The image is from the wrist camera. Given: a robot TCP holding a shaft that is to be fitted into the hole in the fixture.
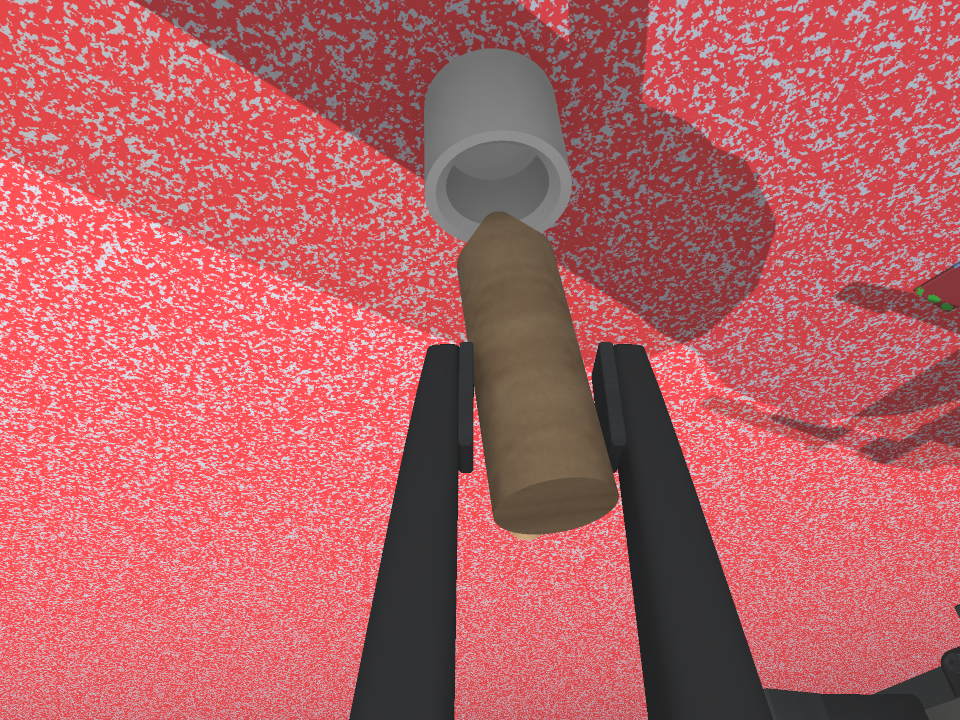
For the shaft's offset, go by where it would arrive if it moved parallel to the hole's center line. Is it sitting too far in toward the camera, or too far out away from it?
Too far out away from it
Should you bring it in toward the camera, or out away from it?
In toward the camera
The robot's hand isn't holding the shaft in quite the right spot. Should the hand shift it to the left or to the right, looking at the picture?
It should shift it to the right.
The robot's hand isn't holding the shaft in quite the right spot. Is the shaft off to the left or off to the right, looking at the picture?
It's off to the left.
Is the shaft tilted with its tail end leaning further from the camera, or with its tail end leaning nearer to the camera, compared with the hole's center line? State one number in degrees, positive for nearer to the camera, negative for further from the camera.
0.2
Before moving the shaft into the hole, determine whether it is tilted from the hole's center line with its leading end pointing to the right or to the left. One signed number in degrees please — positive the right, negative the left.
-4.2
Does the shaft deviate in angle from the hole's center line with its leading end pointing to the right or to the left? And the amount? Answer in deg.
left, 4.2°
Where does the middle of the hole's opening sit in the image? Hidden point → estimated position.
(498, 193)
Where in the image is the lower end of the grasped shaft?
(497, 222)
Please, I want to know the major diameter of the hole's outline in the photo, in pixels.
104 px
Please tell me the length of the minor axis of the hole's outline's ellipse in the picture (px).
81 px
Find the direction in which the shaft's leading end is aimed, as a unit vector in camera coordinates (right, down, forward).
[-0.12, -0.79, 0.60]
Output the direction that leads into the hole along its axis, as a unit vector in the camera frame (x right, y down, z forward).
[-0.05, -0.80, 0.60]
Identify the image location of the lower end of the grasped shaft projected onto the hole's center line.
(499, 202)
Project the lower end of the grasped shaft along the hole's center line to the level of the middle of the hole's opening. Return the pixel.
(496, 213)
